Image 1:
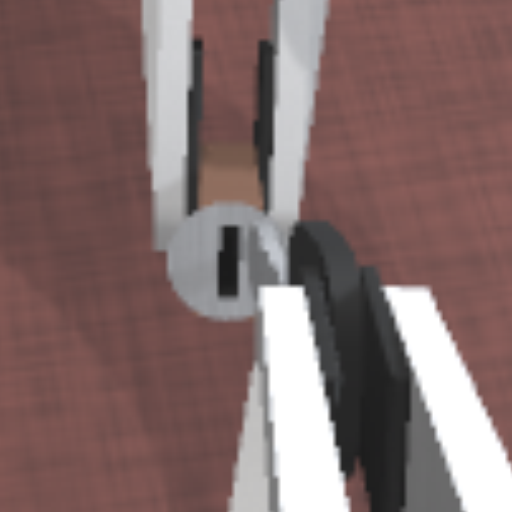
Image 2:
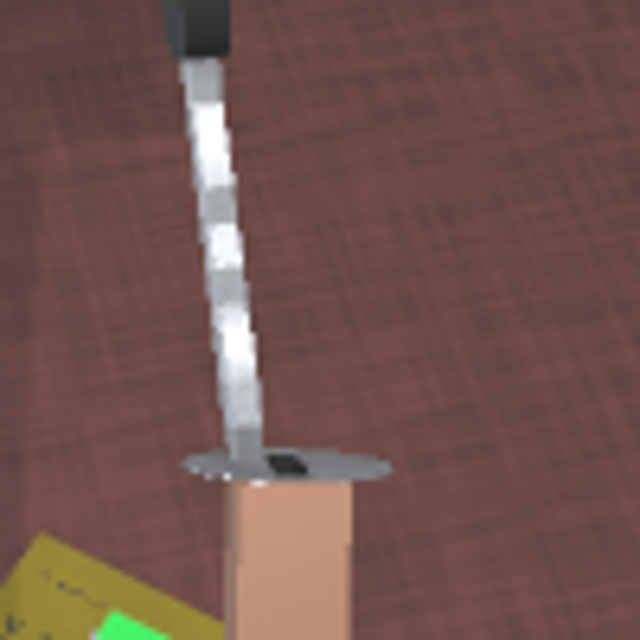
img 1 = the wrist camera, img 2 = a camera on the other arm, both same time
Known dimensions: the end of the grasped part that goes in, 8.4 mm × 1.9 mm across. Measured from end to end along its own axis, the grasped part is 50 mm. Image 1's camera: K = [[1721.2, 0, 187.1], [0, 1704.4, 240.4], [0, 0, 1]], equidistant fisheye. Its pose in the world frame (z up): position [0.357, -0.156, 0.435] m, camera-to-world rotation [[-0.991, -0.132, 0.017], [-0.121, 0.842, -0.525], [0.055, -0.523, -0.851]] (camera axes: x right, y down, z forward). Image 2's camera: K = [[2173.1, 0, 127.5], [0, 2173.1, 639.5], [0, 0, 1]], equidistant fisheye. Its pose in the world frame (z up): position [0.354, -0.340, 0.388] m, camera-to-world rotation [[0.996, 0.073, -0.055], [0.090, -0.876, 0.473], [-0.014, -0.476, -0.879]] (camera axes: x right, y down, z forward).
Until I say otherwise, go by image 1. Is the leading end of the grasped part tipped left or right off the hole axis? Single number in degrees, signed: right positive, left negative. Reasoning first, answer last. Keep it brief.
Leading end at (254, 248)
30 mm back along its center line: (304, 324)
If it were straight, that would be at (264, 334)
The difference has a component of 40.8 px right
At about 10.12 px/mm, that's 40.8 / 10.12 = 4.0 mm
Its tail end leans asin(4.0 / 30) = 8° that way, so its leading end points left
Answer: -8
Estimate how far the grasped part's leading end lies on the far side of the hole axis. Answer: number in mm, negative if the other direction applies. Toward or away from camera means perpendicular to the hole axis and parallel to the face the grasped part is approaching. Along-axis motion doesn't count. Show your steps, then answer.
Image 1: leading end at (254, 248), hole at (229, 261)
Image 2: leading end at (246, 459), hole at (287, 465)
Let g be the gap along the axis, d the offset away from image 1's camera, and s the offset to the right in image 1
s ≈ 3.1 mm
In image 1 it looks -1.3 mm out along the axis: 0.29 g + 0.96 d - 0.03 s = -1.3
In image 2 it looks 0.3 mm out along the axis: 0.99 g + 0.15 d - 0.03 s = 0.3
Solving: g = 0.6 mm, d = -1.4 mm
Answer: -1.4
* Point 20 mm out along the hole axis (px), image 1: (232, 316)
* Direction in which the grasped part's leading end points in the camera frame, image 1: [-0.13, -0.25, 0.96]
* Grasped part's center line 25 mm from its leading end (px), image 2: (203, 85)
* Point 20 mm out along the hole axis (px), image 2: (292, 169)
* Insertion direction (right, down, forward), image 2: [-0.01, 0.97, 0.24]
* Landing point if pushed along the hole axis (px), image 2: (246, 469)
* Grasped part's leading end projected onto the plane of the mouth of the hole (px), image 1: (254, 247)
